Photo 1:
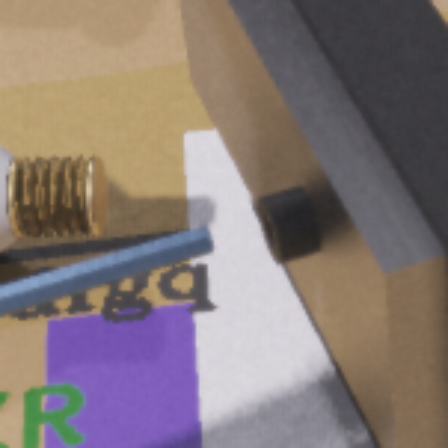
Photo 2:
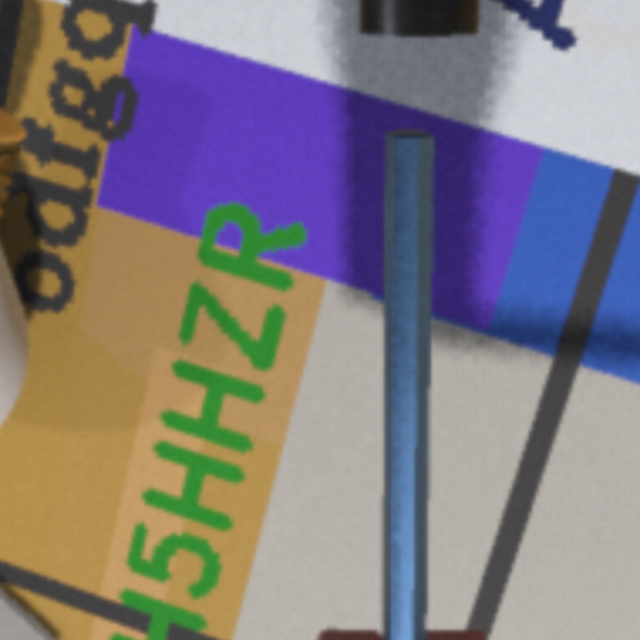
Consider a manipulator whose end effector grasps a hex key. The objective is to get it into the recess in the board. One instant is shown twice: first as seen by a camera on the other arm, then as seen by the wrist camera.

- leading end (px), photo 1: [210, 239]
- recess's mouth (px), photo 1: [268, 231]
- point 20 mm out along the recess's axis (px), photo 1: [95, 283]
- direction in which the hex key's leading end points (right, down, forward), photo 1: [0.91, -0.28, 0.31]
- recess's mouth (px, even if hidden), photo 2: [418, 33]
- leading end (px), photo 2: [409, 132]
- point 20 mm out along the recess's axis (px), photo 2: [415, 319]
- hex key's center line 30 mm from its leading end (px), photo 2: [405, 539]
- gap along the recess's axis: 6.6 mm
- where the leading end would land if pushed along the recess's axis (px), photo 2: [410, 34]
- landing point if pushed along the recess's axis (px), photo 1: [266, 222]

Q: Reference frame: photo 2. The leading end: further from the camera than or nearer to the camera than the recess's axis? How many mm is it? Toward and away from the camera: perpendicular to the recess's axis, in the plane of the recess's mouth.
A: nearer, 1.0 mm

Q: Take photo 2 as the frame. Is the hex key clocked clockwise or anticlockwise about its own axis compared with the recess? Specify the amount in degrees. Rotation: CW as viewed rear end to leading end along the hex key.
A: Can't tell exactly from this view: somewhere between 27° clockwise and 6° anticlockwise. I'd look again from closer, or from another side.

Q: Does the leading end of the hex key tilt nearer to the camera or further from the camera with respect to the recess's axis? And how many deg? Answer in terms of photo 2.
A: 0°

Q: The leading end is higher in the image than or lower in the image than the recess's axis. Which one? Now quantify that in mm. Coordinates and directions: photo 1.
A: higher, 1.1 mm
